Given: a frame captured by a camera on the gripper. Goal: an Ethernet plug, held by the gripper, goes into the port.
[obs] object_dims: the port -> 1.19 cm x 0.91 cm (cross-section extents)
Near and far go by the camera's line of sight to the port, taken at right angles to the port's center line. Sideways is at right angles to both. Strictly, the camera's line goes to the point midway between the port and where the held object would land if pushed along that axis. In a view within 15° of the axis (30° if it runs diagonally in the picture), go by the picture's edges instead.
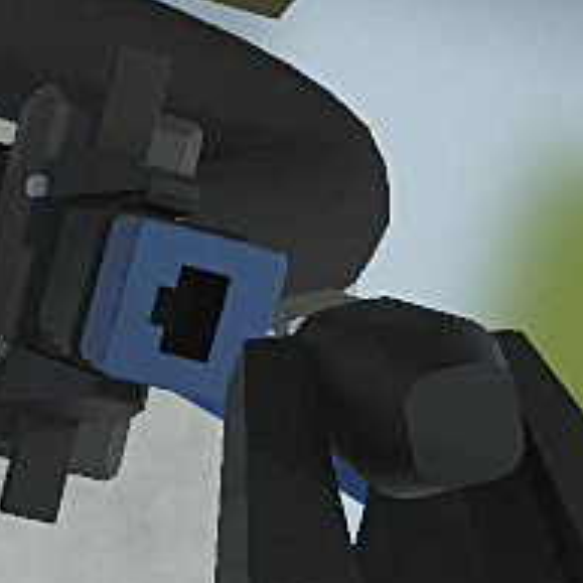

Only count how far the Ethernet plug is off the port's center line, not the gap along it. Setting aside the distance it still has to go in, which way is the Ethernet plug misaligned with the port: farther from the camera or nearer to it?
Farther
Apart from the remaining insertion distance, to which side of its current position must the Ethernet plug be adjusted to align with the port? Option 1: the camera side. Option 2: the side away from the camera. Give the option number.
1
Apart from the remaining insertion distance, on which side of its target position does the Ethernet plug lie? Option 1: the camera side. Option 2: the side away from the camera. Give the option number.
2
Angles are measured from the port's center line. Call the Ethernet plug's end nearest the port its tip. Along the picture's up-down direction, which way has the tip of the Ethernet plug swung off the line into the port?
Upward
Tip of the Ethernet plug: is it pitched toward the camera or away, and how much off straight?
Away, 3°
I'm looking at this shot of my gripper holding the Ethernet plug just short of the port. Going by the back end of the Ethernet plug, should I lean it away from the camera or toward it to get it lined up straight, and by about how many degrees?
Away from the camera, 3°
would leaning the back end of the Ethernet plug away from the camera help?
yes
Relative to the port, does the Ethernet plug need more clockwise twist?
Yes.
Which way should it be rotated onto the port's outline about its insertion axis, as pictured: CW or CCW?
CW
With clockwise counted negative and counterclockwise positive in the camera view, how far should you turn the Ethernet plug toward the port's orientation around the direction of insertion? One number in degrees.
-28°
